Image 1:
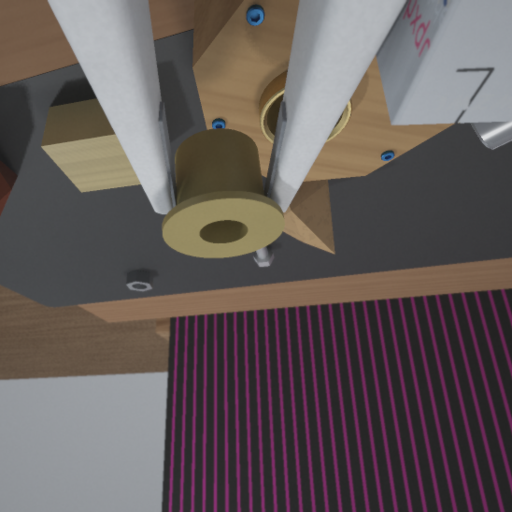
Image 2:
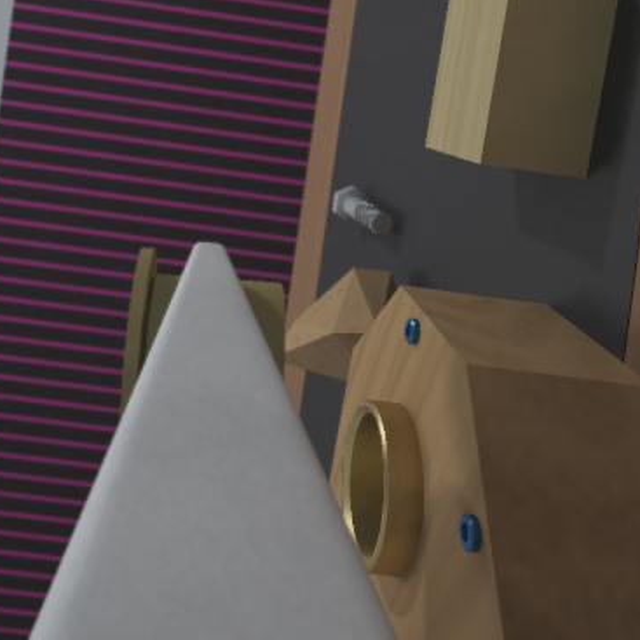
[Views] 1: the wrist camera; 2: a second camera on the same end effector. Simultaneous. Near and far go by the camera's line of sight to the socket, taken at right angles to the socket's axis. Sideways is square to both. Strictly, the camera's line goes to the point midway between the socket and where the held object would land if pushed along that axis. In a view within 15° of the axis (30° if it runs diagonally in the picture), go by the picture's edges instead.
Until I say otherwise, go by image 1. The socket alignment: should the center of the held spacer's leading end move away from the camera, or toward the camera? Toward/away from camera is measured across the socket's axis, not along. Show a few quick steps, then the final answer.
Image 1: leading end at (216, 158), socket at (305, 119)
Image 2: leading end at (276, 356), socket at (361, 481)
Let g be the gap along the axis, d the offset away from image 1's camera, and s the offset to the right in image 1
s ≈ -26.4 mm
In image 1 it looks 5.2 mm out along the axis: 0.72 g + 0.69 d + 0.09 s = 5.2
In image 2 it looks 13.8 mm out along the axis: 0.96 g + 0.24 d + 0.15 s = 13.8
Solving: g = 21.3 mm, d = -11.3 mm
Answer: away
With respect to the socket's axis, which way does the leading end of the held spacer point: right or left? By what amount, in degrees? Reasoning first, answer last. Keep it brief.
Leading end at (216, 158)
20 mm back along its center line: (222, 221)
If it were straight, that would be at (216, 220)
The difference has a component of 5.5 px right
At about 3.83 px/mm, that's 5.5 / 3.83 = 1.4 mm
Its back end leans asin(1.4 / 20) = 4° that way, so its leading end points left
Answer: left, 4 deg
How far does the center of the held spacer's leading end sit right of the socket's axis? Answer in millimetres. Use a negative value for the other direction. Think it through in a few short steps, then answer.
Leading end at (216, 158), socket at (305, 119)
Gap along the axis ≈ 21.2 mm
Pushed straight in, it lands at (216, 101)
Its miss has a component of 87.4 px left
Scale that way ≈ 3.31 px/mm
Offset = 87.4 / 3.31 = 26.4 mm
Answer: -26.4
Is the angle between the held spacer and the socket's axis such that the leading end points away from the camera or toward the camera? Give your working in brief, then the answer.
Leading end at (216, 158)
20 mm back along its center line: (222, 221)
If it were straight, that would be at (216, 220)
The difference has a component of 1.7 px away from the camera
At about 2.08 px/mm, that's 1.7 / 2.08 = 0.8 mm
Its back end leans asin(0.8 / 20) = 2° that way, so its leading end points toward the camera
Answer: toward
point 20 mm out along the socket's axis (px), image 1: (310, 171)
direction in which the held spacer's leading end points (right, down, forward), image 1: [-0.08, -0.93, 0.35]
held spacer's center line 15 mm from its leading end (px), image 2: (184, 349)
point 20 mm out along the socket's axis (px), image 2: (253, 468)
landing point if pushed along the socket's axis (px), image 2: (404, 373)
